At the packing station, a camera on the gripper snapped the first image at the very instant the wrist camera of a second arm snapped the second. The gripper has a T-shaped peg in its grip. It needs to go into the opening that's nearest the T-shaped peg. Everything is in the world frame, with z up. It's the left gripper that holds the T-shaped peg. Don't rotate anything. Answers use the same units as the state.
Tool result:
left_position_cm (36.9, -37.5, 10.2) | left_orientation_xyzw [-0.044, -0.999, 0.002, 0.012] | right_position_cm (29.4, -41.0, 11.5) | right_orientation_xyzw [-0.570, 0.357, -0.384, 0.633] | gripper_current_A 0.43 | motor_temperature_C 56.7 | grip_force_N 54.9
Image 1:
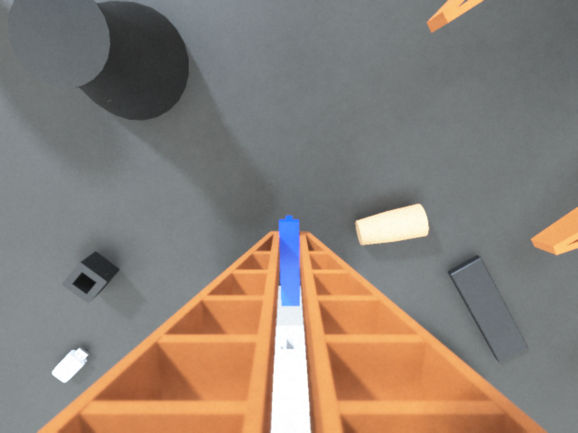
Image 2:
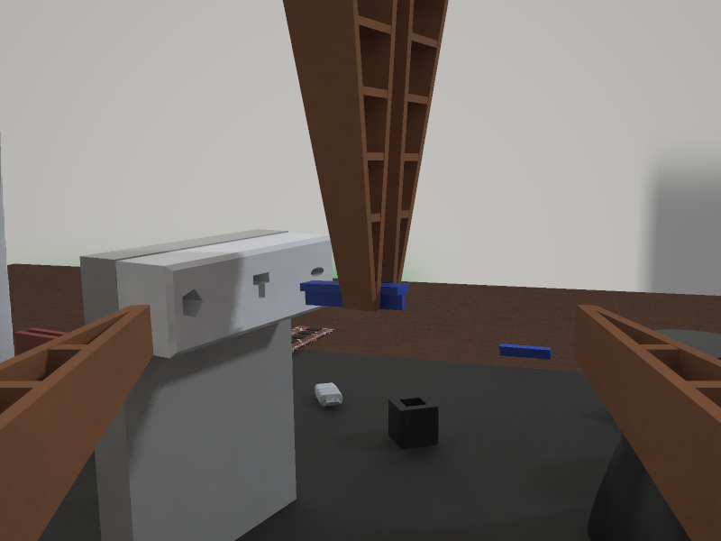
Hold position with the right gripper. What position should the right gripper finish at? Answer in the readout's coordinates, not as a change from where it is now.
(29.4, -41.0, 11.5)
